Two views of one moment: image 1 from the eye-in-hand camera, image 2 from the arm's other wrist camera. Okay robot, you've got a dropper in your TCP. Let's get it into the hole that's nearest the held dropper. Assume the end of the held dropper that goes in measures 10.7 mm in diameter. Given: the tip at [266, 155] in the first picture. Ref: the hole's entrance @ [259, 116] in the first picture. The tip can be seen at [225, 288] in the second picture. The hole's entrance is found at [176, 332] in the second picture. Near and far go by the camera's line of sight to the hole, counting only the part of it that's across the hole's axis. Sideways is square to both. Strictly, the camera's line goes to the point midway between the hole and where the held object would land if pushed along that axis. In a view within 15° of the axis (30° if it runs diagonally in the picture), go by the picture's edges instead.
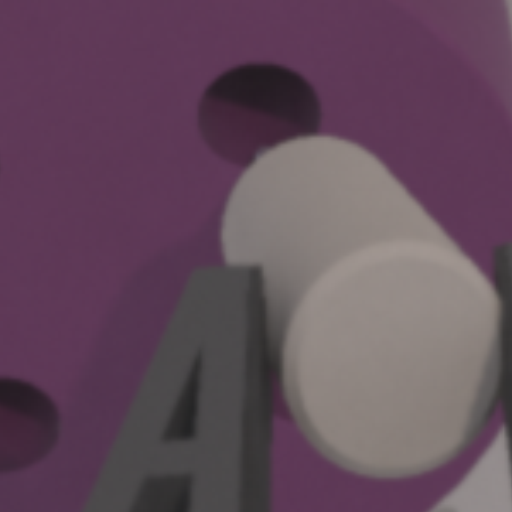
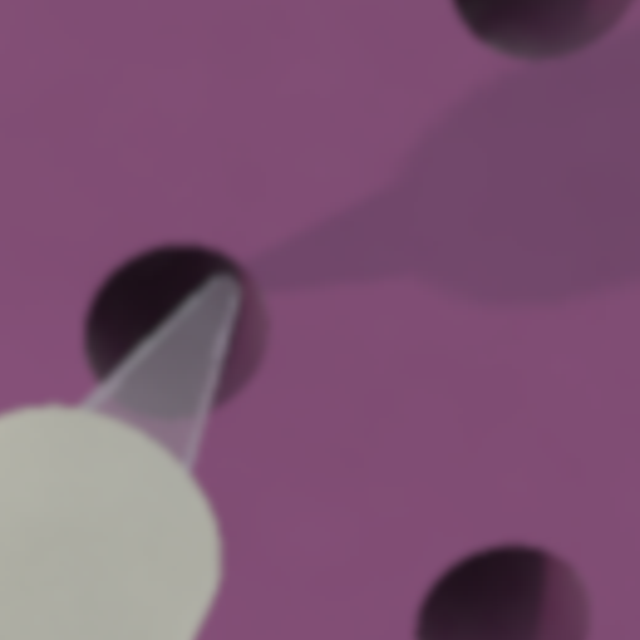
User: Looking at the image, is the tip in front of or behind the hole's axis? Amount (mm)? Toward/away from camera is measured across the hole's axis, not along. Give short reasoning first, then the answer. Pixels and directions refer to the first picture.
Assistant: The first picture: tip at [266, 155], hole at [259, 116]
The second picture: tip at [225, 288], hole at [176, 332]
Let g be the gap along the axis, d the offset away from the first picture's camera, and s the offset to the right in the first picture
s ≈ 0.8 mm
In the first picture it looks 4.3 mm out along the axis: 0.55 g + 0.83 d = 4.3
In the second picture it looks 4.5 mm across the axis (right is positive): 0.98 d - 0.19 s = 4.5
Solving: g = 0.7 mm, d = 4.7 mm
So: behind, 4.7 mm
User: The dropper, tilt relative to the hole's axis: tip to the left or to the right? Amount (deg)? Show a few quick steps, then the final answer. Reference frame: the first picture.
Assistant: Tip at [266, 155]
50 mm back along its center line: [338, 267]
If it were straight, that would be at [257, 488]
The difference has a component of 74.1 px to the right
At about 11.41 px/mm, that's 74.1 / 11.41 = 6.5 mm
Its tail end leans asin(6.5 / 50) = 7° that way, so its tip points to the left
So: left, 7 degrees
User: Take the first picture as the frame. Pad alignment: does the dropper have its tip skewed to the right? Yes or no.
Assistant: no
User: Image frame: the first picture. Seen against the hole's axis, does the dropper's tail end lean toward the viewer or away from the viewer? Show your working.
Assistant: Tip at [266, 155]
50 mm back along its center line: [338, 267]
If it were straight, that would be at [257, 488]
The difference has a component of 184.7 px toward the viewer
At about 9.26 px/mm, that's 184.7 / 9.26 = 19.9 mm
Its tail end leans asin(19.9 / 50) = 23° that way, so its tip points away from the viewer
So: toward
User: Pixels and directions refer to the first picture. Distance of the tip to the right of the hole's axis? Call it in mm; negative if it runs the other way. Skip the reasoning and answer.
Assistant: 0.8
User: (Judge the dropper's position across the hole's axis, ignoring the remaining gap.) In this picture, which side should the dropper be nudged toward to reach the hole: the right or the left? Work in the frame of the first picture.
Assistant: It should be nudged toward the left.
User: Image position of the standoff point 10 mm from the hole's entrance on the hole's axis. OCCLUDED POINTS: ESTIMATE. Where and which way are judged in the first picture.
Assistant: [258, 169]
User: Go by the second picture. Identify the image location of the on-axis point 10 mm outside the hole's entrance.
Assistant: [198, 379]
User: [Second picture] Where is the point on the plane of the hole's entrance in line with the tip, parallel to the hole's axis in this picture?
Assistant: [223, 286]
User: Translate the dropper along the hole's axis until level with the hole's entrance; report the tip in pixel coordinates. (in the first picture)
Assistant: [266, 152]
